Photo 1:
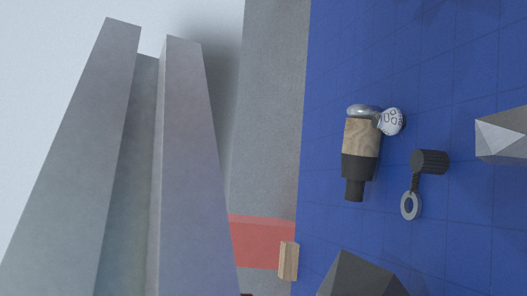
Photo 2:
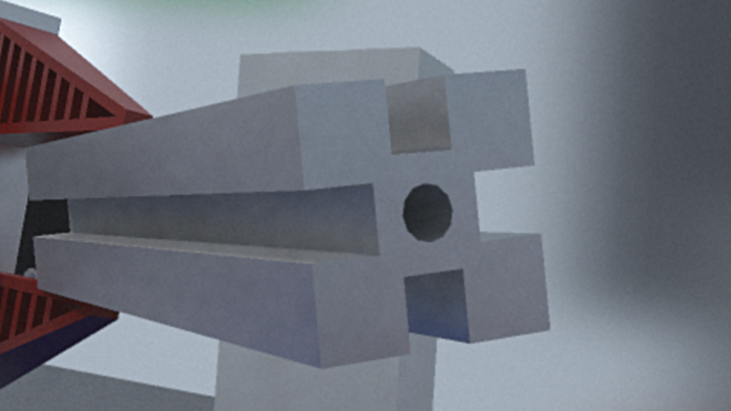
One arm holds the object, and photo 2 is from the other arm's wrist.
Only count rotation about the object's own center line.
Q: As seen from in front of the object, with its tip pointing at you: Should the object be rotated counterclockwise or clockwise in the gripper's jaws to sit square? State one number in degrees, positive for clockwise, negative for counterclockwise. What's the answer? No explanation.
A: +16
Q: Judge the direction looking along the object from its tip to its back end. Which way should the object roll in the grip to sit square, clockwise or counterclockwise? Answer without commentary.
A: Clockwise
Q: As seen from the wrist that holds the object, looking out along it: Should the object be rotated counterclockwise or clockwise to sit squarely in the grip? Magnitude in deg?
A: Counterclockwise, 16 degrees
